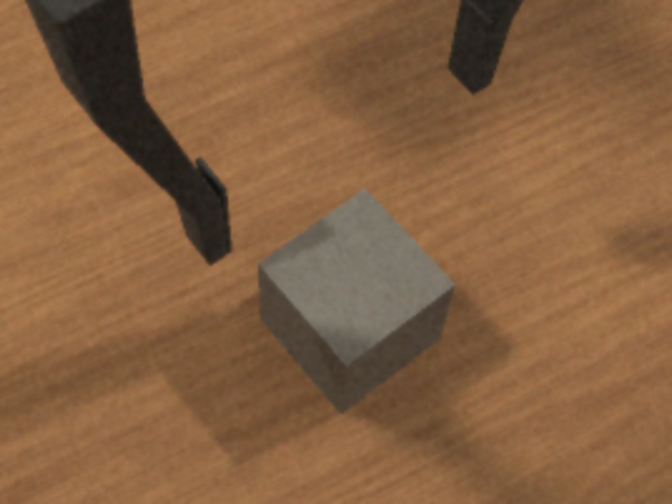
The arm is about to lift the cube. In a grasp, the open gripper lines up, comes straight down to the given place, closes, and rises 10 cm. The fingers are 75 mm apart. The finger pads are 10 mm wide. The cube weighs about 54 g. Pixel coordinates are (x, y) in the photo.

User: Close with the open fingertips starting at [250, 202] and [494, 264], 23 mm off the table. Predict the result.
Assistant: It slips out as the fingers close.
